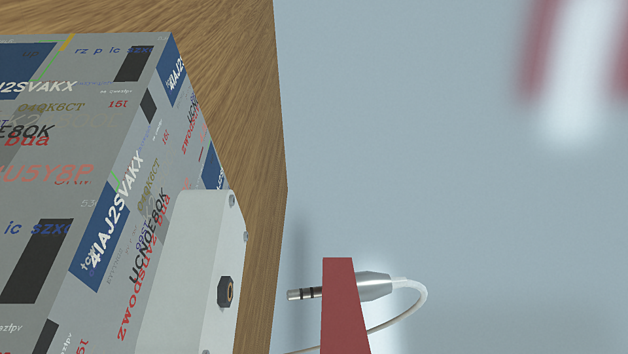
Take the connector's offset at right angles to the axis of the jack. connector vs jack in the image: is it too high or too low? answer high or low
low

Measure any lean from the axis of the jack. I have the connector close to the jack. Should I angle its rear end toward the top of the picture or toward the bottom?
Bottom

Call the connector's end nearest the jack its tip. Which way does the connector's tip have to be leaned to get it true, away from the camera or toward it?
Away

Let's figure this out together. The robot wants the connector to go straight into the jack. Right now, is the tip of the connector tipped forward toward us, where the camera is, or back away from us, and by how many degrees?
Forward toward us, 7 degrees.
